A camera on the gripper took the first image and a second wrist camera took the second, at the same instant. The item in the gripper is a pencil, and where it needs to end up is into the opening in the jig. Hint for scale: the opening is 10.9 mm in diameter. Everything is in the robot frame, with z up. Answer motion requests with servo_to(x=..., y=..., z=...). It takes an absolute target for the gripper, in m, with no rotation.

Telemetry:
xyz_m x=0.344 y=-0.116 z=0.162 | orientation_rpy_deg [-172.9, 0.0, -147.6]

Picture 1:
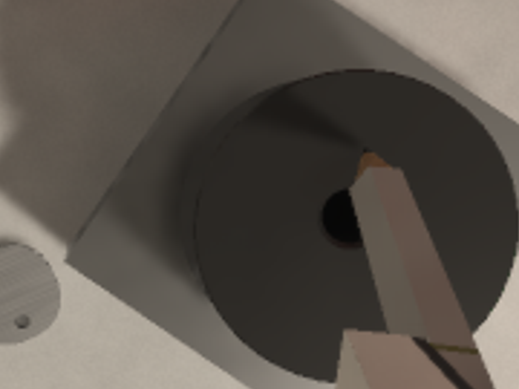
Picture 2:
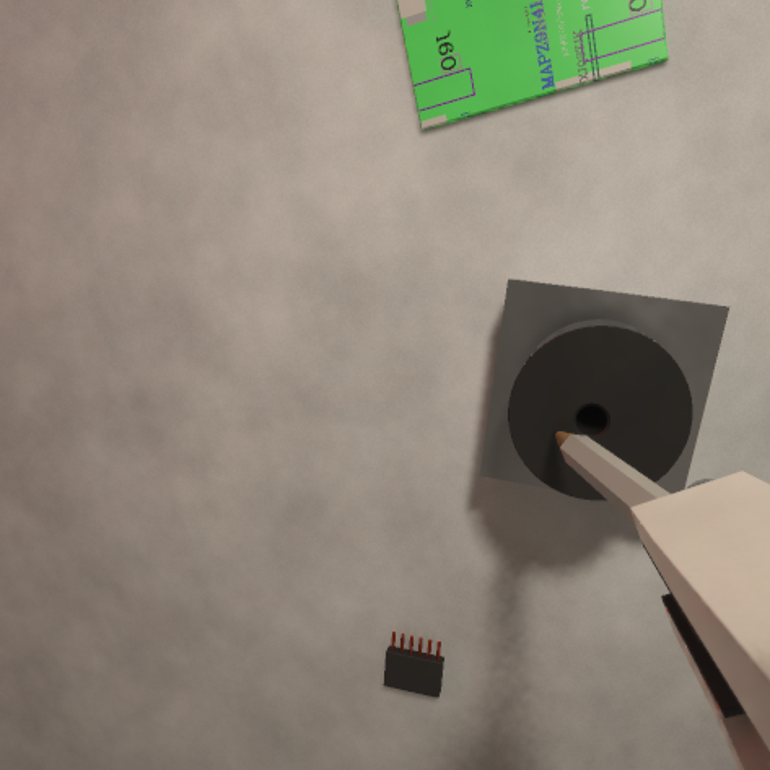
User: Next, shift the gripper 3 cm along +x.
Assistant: servo_to(x=0.374, y=-0.116, z=0.162)
